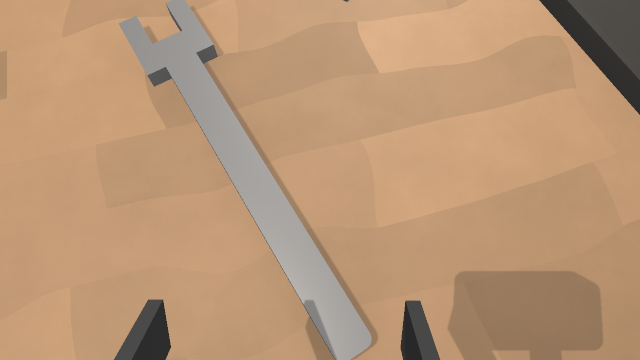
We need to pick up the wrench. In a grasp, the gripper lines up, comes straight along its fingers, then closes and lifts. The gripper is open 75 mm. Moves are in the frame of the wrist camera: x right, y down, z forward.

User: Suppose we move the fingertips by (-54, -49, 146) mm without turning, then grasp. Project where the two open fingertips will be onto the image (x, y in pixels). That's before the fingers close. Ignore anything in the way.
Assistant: (166, 173) and (279, 174)

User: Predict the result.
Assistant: A finger hits the wrench on the way in.

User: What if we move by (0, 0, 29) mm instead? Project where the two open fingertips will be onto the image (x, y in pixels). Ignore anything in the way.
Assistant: (195, 296) and (387, 297)

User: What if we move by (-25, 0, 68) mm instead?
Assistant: (167, 274) and (323, 275)
